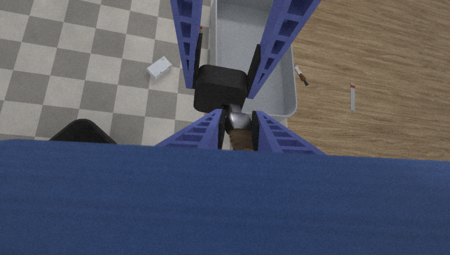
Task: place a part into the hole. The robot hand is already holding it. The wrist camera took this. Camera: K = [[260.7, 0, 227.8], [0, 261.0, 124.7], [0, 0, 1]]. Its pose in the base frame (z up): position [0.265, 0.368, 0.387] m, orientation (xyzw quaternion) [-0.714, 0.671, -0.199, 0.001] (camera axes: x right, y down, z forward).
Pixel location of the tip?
(232, 107)
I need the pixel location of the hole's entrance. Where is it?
(226, 108)
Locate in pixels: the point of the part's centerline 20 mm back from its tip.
(240, 132)
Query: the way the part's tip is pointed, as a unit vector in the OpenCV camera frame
[-0.21, -0.78, 0.59]
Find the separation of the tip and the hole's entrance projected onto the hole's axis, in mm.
6.3
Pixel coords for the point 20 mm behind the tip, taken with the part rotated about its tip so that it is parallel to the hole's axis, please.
(231, 133)
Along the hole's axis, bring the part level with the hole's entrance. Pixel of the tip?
(233, 99)
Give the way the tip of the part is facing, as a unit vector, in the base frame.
[0.91, 0.12, -0.39]
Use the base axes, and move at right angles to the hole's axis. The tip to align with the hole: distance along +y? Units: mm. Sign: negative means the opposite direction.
2.0
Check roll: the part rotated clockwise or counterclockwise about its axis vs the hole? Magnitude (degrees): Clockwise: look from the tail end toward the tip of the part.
Hard to tell from this view: probably between 20.0 deg clockwise and 19.0 deg counterclockwise. I'd look again from closer, or from another side.
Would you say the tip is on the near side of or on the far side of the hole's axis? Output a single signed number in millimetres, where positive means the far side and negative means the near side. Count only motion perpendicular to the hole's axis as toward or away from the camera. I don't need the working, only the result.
-9.6
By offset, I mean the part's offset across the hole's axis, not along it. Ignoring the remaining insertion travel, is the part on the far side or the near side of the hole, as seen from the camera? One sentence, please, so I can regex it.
It is on the near side.
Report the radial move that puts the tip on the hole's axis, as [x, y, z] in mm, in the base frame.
[-2.8, 2.0, -10.0]
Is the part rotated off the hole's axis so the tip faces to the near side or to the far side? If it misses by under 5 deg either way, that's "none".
none
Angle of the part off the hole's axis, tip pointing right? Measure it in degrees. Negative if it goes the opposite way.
-15.6
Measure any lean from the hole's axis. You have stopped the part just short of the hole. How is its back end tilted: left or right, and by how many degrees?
Right, 15.6°
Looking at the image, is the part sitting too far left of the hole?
No
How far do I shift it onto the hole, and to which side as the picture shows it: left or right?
4.4 mm to the left
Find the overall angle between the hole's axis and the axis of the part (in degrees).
15.8
